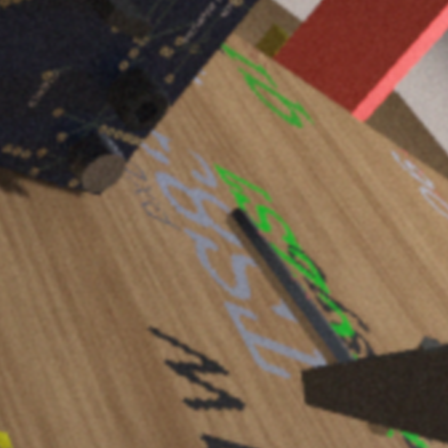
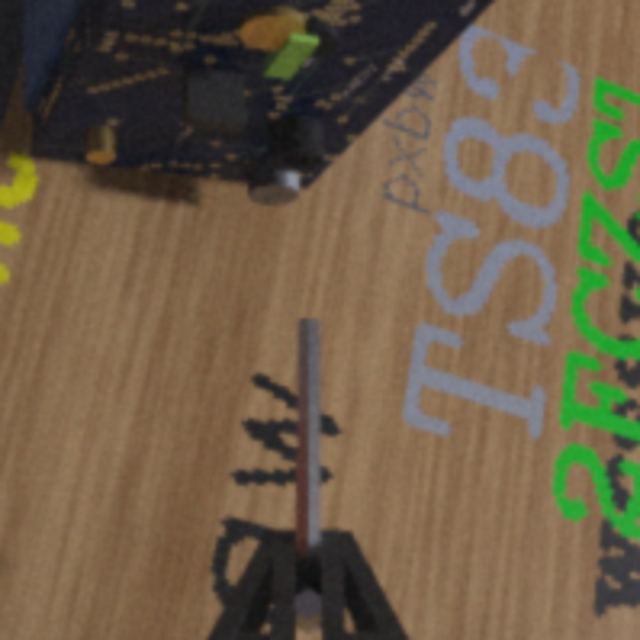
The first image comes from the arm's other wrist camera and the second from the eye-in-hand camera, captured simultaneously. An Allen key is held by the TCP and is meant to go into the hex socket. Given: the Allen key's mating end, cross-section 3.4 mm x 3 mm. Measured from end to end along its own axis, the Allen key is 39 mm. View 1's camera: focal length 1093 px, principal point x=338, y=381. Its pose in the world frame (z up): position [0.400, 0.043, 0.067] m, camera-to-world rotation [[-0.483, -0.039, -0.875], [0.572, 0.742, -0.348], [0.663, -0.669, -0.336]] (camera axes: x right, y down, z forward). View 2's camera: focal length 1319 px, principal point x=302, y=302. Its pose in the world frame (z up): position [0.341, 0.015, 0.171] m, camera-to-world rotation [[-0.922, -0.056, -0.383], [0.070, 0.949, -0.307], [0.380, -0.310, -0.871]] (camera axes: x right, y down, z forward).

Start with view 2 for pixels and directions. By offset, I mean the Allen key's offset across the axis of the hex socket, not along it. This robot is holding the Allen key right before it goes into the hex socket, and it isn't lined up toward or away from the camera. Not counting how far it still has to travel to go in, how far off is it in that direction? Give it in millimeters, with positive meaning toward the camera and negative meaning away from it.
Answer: +0.8 mm

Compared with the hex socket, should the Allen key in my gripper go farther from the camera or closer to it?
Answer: It should go farther from the camera.

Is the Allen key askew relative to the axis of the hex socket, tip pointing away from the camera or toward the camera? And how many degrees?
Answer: Away, 2°

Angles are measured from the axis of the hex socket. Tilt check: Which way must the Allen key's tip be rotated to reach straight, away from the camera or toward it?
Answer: The tip must be rotated 2° toward the camera.

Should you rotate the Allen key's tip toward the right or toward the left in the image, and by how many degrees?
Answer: Toward the left, 3°

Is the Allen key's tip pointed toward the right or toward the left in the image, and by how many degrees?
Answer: Toward the right, 3°

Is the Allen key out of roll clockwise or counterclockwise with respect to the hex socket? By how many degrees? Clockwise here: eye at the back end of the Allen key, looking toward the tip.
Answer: Hard to tell from this view: somewhere between 2° counterclockwise and 34° counterclockwise. A closer look or another angle would help.
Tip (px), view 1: x=234, y=215
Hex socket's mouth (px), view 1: x=147, y=111
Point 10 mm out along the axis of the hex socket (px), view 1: x=182, y=157
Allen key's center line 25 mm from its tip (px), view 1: x=329, y=344
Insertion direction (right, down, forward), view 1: [-0.56, -0.74, 0.36]
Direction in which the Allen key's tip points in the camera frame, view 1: [-0.53, -0.73, 0.42]
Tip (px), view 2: x=308, y=321
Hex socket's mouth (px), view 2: x=296, y=162
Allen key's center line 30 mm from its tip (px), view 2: x=308, y=553
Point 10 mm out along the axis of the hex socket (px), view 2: x=300, y=230
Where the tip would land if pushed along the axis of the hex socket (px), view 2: x=299, y=159
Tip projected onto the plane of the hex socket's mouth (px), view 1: x=151, y=107
